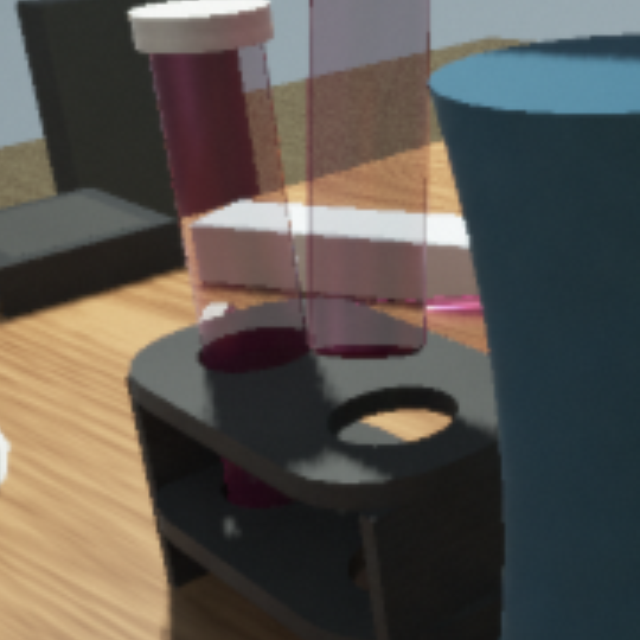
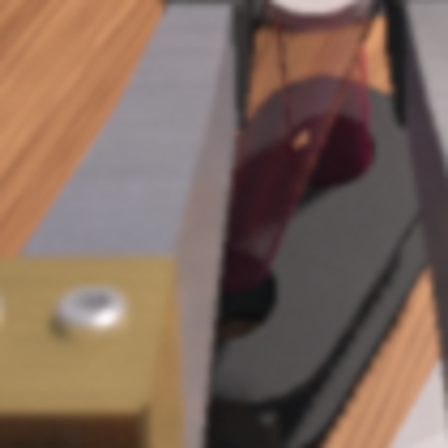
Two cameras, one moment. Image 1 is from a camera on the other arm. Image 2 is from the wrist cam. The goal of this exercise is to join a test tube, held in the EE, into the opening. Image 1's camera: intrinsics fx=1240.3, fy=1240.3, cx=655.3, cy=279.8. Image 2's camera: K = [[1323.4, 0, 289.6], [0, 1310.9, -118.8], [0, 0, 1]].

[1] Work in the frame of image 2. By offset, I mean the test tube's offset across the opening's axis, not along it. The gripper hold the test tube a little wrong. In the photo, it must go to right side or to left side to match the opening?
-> Left side

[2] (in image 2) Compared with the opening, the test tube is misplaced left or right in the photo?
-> Right

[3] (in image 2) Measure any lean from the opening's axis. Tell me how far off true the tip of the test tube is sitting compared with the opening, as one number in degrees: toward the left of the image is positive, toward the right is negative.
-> 16°

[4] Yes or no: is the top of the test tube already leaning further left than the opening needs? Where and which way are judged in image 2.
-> no

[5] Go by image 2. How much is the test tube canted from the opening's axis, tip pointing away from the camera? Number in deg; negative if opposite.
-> +4

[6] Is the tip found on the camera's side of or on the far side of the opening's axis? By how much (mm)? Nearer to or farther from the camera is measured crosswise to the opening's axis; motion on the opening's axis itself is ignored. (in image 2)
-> Far side, 2.8 mm

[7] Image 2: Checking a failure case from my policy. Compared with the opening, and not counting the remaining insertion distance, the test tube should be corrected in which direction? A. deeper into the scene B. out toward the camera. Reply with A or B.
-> B
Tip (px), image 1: x=367, y=351
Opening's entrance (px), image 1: x=392, y=414
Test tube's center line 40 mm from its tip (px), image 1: x=369, y=61
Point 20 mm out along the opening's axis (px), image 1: x=376, y=281
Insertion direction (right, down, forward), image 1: [0.04, 0.93, 0.35]
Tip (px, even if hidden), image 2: x=227, y=253
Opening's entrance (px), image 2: x=228, y=293
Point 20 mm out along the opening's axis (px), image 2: x=217, y=236
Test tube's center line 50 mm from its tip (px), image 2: x=287, y=93
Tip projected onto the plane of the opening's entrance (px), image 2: x=232, y=278
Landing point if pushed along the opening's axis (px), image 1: x=374, y=411

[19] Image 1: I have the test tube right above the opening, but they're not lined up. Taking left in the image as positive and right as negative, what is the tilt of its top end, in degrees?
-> -8°

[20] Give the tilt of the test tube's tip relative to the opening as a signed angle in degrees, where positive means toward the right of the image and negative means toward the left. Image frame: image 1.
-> -8°

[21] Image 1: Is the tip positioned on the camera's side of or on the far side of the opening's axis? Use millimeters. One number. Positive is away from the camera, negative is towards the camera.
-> +1.8

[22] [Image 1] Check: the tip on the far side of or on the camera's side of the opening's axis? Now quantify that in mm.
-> Far side, 1.8 mm
